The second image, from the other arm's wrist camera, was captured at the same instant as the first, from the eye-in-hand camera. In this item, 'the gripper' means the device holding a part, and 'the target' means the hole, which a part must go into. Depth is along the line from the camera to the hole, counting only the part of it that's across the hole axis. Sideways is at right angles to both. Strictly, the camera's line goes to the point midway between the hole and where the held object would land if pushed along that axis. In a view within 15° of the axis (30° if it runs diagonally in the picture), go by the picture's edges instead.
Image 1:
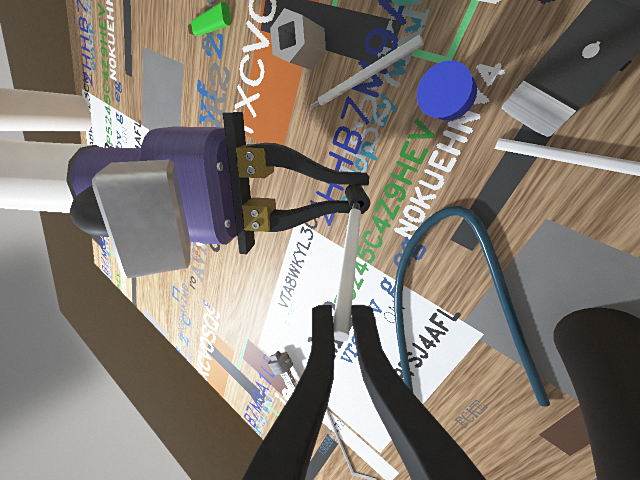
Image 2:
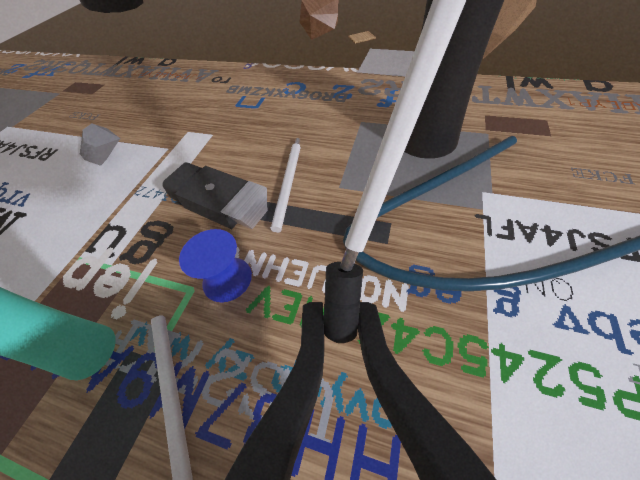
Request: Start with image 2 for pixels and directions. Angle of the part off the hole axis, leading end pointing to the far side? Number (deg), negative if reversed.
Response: 10

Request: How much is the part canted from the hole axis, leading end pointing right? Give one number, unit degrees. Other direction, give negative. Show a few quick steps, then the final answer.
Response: Leading end at [345, 267]
50 mm back along its center line: [422, 70]
If it were straight, that would be at [360, 67]
The difference has a component of 57.9 px right
At about 4.85 px/mm, that's 57.9 / 4.85 = 11.9 mm
Its rear end leans asin(11.9 / 50) = 14° that way, so its leading end points left
Answer: -14

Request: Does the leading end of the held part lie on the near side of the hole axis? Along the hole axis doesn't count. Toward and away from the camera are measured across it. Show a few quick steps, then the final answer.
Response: Image 2: leading end at [345, 267], hole at [344, 269]
Image 1: leading end at [356, 205], hole at [360, 203]
Let g be the gap along the axis, d the offset away from image 2's camera, and s the offset to the right in image 2
s ≈ 0.4 mm
In image 2 it looks 0.6 mm out along the axis: 0.9 g + 0.44 d = 0.6
In image 1 it looks -2.2 mm across the axis (right is positive): 0.79 d - 0.61 s = -2.2
Solving: g = 1.9 mm, d = -2.5 mm
Answer: Yes

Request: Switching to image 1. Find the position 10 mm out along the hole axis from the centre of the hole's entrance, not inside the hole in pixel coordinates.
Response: [363, 210]

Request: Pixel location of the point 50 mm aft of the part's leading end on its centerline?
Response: [348, 270]

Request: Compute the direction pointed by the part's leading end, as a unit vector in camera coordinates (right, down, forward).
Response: [0.18, -0.62, 0.76]

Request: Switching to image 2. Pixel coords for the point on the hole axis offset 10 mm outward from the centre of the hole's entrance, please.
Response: [346, 237]

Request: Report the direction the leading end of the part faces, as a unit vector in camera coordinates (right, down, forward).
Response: [-0.24, 0.82, 0.52]

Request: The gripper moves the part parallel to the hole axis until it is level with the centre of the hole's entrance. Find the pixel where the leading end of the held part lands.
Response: [345, 273]

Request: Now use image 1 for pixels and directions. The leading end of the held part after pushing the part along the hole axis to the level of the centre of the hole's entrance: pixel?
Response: [355, 204]
